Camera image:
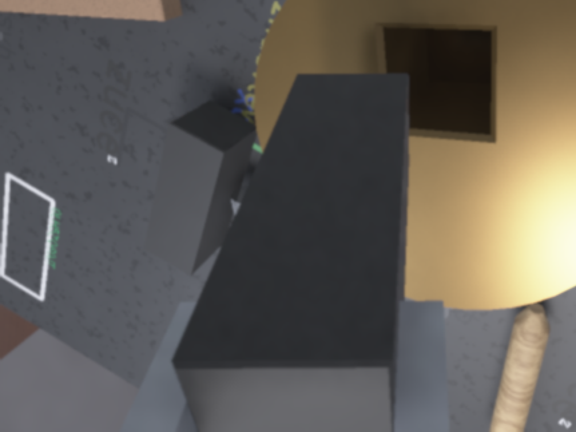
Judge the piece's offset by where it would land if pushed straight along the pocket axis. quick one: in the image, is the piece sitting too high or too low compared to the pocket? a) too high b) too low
b
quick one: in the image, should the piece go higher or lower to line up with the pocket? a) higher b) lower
a
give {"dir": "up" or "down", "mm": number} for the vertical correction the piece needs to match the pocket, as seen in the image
{"dir": "up", "mm": 6.3}
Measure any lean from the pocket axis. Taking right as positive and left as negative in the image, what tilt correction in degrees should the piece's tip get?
16°
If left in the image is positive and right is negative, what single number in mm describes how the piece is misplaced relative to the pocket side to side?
+18.0 mm
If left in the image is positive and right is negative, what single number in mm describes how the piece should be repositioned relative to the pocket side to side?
-18.0 mm
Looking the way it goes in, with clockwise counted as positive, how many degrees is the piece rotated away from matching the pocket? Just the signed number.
+4
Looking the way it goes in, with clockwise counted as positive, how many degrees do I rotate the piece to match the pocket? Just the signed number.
-4
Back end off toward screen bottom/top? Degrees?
Toward screen bottom, 8°
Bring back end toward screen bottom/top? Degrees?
Toward screen top, 8°
